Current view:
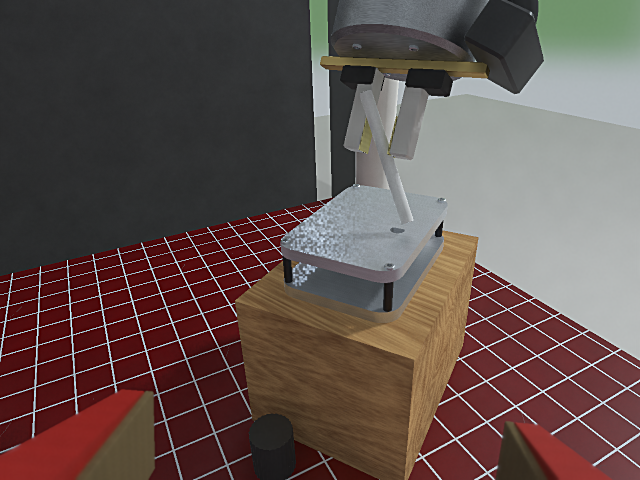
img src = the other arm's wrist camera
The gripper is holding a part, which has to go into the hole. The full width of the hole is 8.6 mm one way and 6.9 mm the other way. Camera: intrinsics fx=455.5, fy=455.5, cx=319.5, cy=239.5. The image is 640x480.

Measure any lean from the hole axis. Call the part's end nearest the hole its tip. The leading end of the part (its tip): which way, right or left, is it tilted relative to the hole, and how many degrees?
Right, 21°

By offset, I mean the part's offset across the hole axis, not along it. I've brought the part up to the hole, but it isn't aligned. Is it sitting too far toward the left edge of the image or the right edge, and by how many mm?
The right edge, 5.7 mm

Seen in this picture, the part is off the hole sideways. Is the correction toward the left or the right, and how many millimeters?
Toward the left, 5.7 mm

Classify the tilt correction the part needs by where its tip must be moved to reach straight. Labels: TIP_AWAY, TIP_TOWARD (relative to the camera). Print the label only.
TIP_AWAY

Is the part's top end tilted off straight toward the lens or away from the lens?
Away from the lens, 23 degrees.
